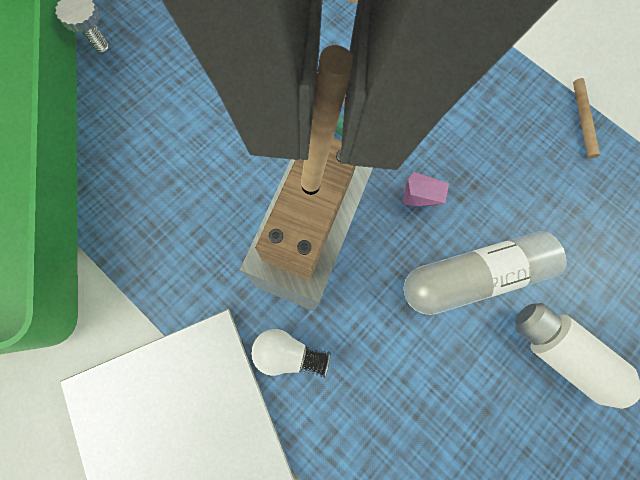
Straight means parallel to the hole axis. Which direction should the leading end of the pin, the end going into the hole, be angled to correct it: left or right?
right

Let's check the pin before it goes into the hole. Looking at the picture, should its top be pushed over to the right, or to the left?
Left

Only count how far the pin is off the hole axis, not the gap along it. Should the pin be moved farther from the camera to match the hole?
Yes
